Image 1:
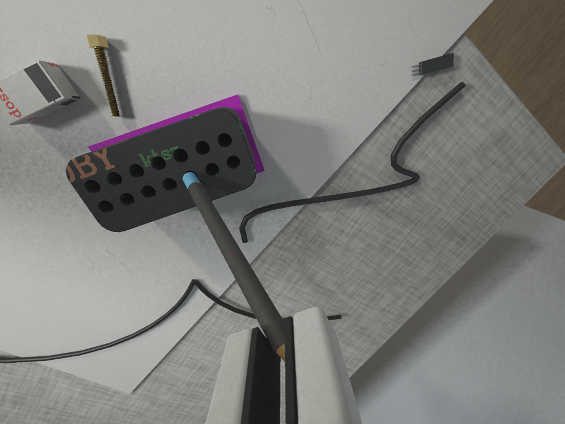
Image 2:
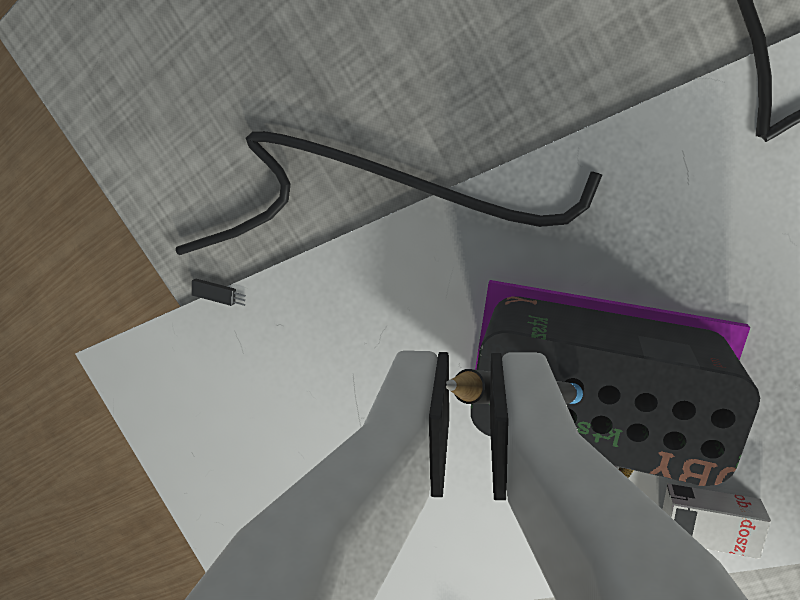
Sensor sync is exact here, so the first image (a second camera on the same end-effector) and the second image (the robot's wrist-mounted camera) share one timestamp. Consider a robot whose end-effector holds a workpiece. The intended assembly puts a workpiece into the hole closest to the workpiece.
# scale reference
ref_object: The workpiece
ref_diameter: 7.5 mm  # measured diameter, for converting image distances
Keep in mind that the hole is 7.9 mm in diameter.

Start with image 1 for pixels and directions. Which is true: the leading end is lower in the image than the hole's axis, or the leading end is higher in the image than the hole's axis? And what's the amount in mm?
0.9 mm higher
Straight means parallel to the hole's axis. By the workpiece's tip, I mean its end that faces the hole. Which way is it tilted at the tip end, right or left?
left
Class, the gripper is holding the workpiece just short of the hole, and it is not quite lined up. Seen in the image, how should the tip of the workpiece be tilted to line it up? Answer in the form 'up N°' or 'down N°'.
down 18°
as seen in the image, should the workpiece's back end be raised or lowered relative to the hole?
it should be raised.
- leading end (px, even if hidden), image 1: (189, 177)
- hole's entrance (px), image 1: (190, 177)
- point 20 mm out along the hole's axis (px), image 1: (183, 187)
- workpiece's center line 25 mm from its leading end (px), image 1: (203, 202)
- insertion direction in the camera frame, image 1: [-0.13, -0.39, 0.91]
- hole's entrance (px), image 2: (573, 387)
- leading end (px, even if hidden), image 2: (572, 393)
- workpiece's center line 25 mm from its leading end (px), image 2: (556, 392)
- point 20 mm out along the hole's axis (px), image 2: (573, 414)
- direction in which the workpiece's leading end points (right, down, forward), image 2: [0.48, 0.16, 0.87]
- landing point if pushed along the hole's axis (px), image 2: (572, 389)
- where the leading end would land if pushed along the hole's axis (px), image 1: (190, 175)
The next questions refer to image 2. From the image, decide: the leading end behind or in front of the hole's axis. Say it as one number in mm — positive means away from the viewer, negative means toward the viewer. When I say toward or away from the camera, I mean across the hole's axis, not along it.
1.0
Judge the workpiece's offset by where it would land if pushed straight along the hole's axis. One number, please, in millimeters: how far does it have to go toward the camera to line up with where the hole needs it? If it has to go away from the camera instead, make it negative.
+1.0 mm
